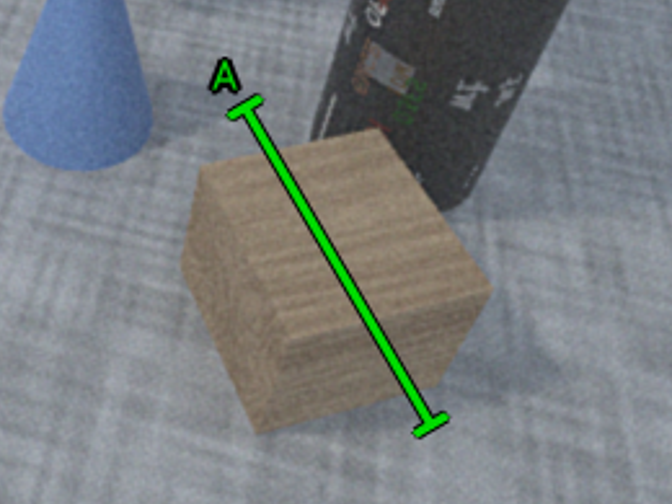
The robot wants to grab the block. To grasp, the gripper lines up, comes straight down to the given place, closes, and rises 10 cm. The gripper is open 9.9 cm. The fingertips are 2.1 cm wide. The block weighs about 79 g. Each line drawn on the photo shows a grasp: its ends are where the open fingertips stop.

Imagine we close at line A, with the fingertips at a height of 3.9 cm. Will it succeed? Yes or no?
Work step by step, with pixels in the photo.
Open fingertips: (245, 107) and (431, 424)
Way in: clear.
The fingers overlap it by 0.8 cm from their tips.
Width at the pads: 5.2 cm
Once gripped, the pads press on it head-on.
Weight: about 79 g
Center of mass: (319, 276), 0.2 cm horizontally from the middle of where it's gripped
The pads can hold that.
Answer: Yes
